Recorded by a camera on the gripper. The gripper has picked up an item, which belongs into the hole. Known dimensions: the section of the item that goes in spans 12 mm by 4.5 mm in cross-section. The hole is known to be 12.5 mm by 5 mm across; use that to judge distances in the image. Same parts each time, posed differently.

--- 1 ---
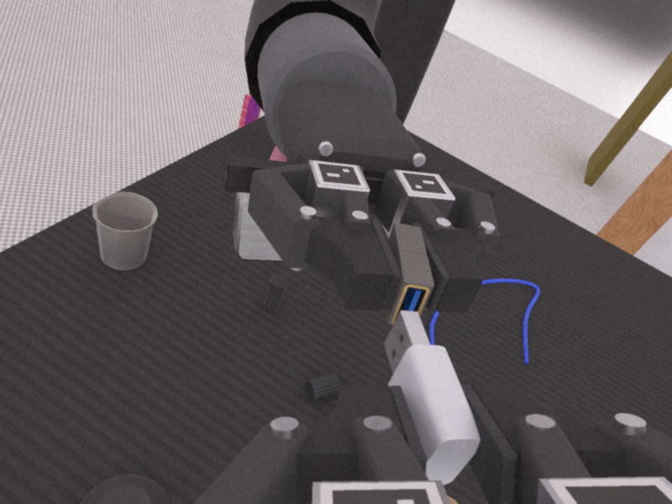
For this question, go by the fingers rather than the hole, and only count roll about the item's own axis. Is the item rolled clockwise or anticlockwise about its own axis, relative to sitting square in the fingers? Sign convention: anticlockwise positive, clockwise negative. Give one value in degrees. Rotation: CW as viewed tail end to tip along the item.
-15

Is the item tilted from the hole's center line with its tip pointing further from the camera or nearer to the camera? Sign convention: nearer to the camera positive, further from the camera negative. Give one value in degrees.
7

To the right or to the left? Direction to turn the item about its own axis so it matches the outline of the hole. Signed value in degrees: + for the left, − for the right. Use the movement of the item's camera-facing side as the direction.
3
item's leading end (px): (400, 327)

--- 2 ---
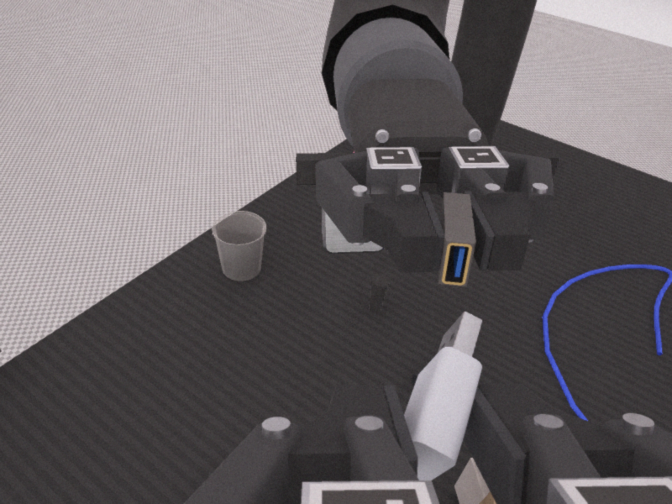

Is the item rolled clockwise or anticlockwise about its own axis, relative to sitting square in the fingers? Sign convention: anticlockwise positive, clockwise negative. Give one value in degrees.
-14

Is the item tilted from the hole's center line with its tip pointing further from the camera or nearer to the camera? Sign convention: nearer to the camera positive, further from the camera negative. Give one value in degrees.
8

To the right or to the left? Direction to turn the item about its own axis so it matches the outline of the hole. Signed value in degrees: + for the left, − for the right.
18
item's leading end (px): (462, 327)
